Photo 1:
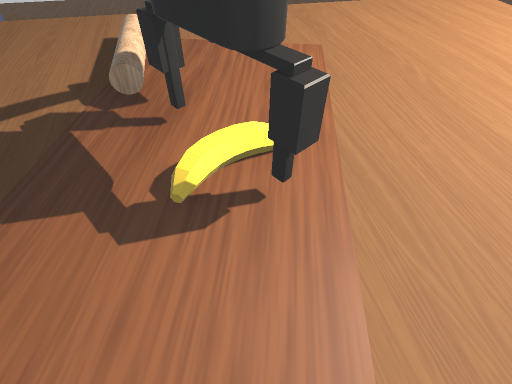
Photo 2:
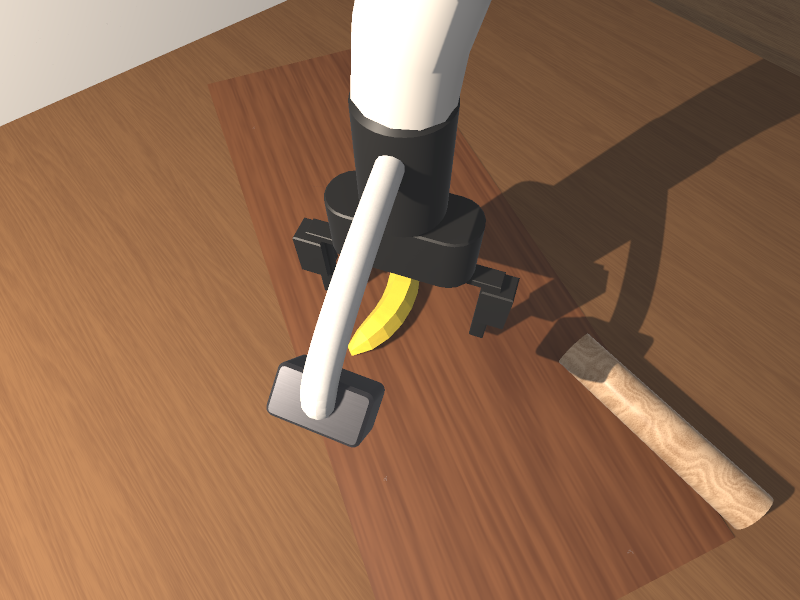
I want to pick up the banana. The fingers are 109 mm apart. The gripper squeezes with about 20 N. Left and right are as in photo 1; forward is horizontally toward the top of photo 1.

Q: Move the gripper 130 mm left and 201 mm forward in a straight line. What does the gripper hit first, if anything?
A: The banana
